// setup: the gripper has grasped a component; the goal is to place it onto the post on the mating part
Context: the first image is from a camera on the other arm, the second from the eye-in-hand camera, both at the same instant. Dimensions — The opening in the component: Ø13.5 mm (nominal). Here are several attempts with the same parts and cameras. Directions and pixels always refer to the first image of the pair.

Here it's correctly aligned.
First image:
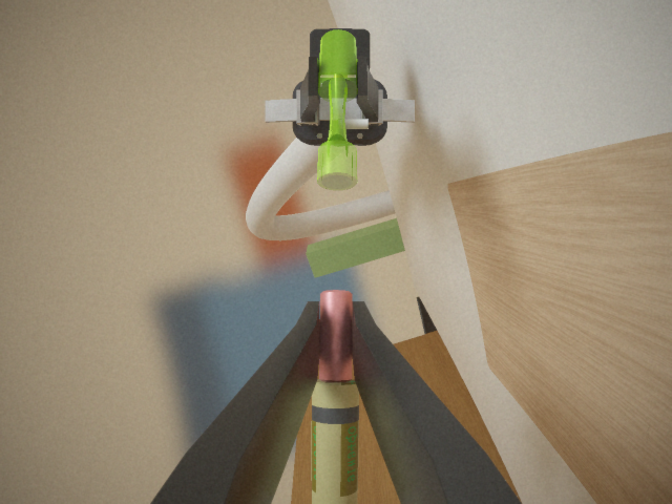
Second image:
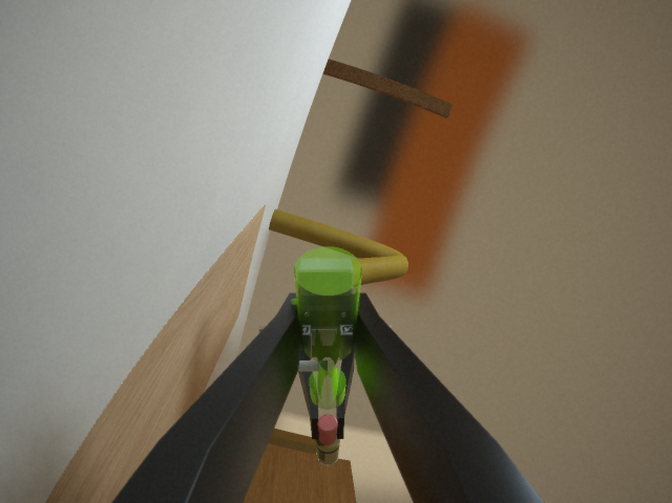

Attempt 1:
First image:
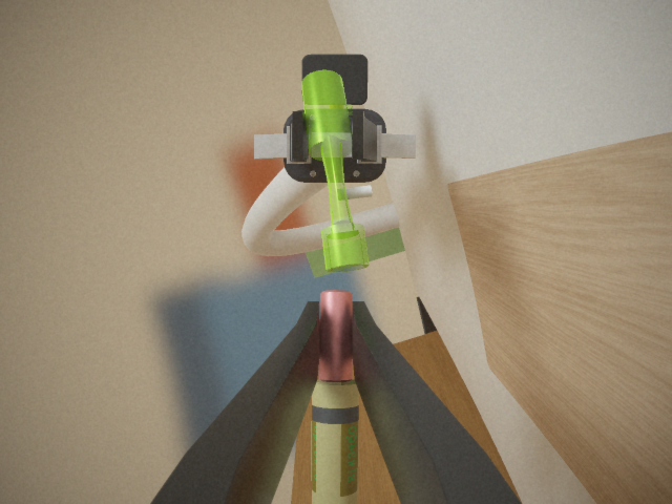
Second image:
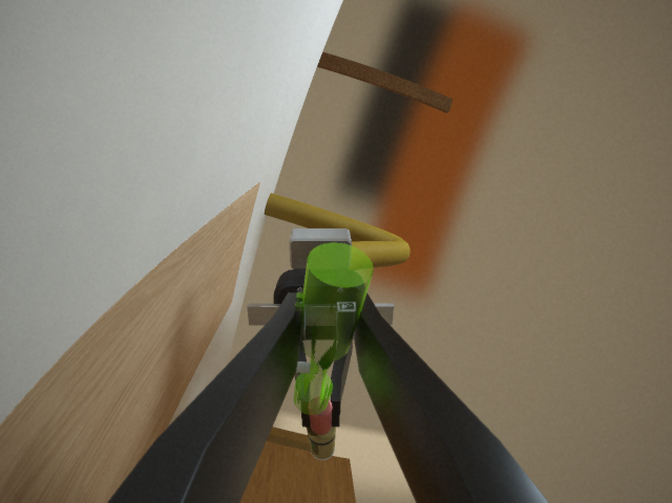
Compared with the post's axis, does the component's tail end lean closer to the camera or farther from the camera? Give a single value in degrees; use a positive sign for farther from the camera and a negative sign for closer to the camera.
-4
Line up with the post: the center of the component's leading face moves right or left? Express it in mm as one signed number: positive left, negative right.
4.4
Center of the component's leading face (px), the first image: (347, 268)
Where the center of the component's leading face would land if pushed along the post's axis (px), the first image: (347, 292)
